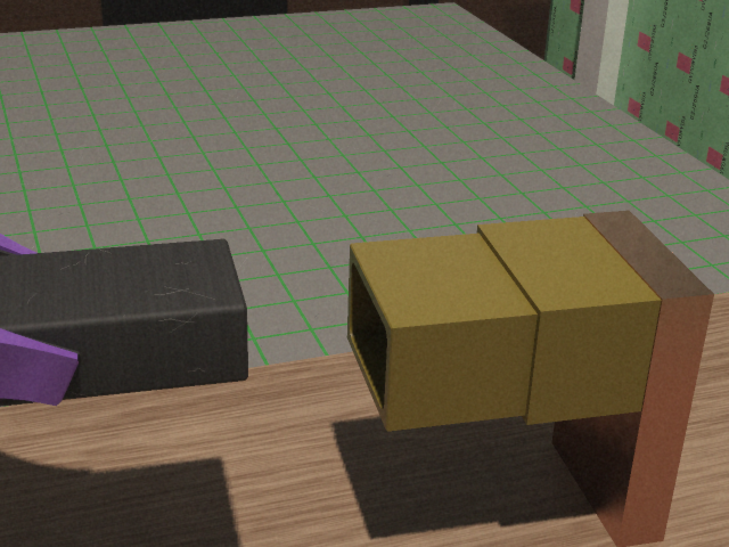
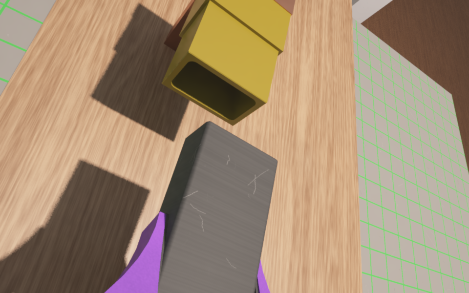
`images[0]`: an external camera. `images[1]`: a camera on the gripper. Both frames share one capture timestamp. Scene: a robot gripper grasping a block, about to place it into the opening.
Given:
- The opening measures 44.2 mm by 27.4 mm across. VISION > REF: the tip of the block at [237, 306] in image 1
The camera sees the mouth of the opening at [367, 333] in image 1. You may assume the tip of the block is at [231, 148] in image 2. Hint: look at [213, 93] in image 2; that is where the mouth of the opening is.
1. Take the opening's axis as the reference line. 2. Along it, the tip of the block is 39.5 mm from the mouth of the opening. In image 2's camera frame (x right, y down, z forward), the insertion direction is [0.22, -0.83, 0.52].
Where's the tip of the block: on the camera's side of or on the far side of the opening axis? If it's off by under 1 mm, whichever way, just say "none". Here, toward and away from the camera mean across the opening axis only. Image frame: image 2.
Camera's side
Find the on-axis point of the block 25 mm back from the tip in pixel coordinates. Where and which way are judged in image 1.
[144, 315]
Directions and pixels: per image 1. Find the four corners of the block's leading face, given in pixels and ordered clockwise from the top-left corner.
[227, 240], [247, 307], [248, 378], [229, 306]
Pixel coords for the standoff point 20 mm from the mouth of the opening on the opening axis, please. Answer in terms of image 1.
[300, 340]
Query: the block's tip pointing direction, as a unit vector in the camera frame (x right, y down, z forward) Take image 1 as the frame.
[0.97, -0.08, 0.22]
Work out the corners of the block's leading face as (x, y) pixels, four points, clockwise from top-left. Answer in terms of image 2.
[186, 138], [209, 120], [277, 159], [250, 172]
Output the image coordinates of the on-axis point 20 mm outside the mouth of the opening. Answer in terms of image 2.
[203, 121]
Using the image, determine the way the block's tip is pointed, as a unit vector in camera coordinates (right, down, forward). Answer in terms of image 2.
[0.22, -0.83, 0.52]
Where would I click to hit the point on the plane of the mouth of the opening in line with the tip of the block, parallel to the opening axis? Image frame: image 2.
[248, 87]
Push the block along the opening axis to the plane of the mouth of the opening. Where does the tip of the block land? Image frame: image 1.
[378, 294]
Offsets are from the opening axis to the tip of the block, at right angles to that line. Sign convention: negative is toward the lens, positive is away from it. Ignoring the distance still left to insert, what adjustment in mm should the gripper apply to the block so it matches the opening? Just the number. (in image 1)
19.2
